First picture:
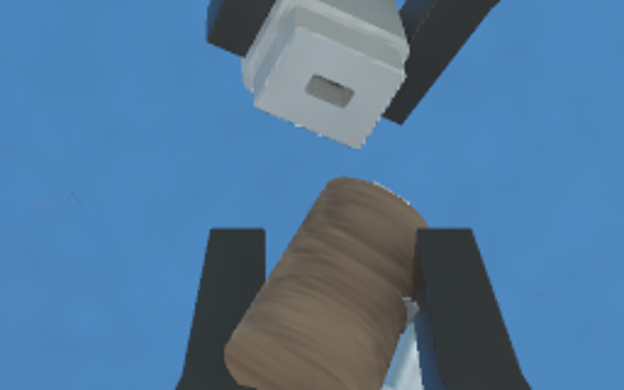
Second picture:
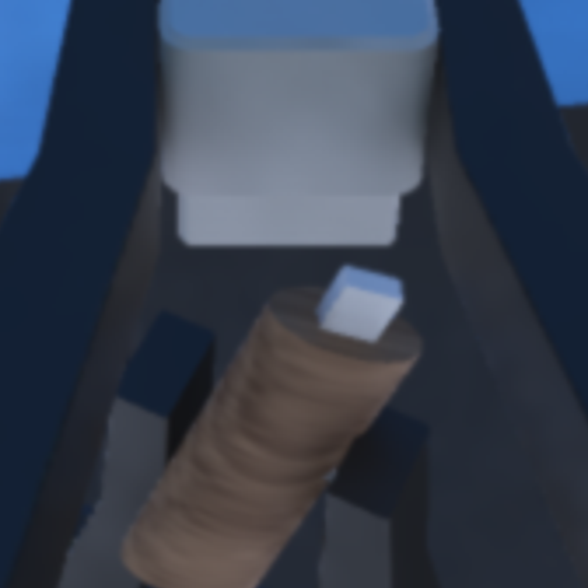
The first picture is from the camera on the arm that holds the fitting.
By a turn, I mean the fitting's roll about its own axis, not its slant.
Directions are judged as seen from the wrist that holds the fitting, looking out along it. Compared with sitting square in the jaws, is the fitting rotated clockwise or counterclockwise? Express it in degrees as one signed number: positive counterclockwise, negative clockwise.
-27.8
